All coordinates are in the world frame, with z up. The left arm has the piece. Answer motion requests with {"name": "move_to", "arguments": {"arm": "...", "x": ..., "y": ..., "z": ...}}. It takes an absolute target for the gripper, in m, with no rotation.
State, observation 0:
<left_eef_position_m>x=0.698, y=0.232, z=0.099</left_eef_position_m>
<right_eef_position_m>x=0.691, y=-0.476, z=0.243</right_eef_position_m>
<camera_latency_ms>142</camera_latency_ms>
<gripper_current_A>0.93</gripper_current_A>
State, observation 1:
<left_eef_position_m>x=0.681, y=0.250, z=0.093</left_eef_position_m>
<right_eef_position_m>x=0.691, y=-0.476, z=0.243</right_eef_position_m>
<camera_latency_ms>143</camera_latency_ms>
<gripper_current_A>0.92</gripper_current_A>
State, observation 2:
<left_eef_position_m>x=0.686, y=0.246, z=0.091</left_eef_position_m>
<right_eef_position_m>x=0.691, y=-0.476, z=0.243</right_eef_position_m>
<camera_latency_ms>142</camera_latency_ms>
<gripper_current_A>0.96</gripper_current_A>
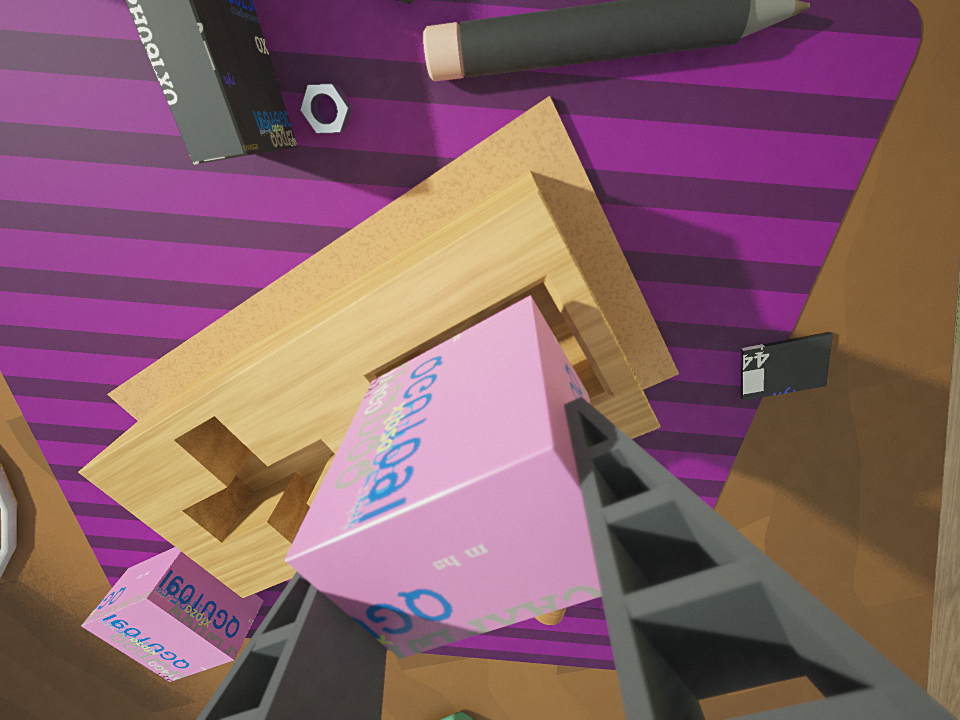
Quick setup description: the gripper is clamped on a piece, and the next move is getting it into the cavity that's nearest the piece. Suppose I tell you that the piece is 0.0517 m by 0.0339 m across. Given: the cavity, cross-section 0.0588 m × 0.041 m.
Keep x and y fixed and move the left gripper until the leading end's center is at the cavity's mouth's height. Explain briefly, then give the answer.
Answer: Now at x=0.686, y=0.246, z=0.091
Move by x=0.000, y=0.000, z=-0.007
x: 0.686 + 0.000 = 0.686
y: 0.246 + 0.000 = 0.246
z: 0.091 - 0.007 = 0.084
Answer: {"name": "move_to", "arguments": {"arm": "left", "x": 0.686, "y": 0.246, "z": 0.084}}
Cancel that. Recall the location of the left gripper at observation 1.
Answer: x=0.681, y=0.250, z=0.093
